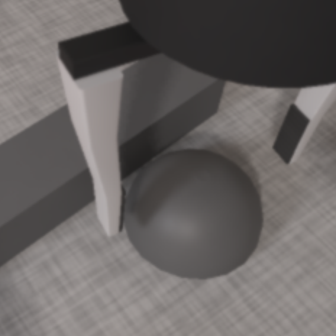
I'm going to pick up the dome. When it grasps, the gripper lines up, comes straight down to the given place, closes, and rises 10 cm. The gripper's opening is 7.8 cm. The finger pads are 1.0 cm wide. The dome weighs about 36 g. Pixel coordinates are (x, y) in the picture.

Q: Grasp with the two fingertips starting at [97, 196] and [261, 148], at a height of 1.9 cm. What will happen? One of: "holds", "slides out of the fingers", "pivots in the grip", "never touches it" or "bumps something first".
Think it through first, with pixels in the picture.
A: Way in: clear.
The fingers overlap it by 1.1 cm from their tips.
They meet a corner or a slope.
That's too steep for friction to hold.
Answer: slides out of the fingers
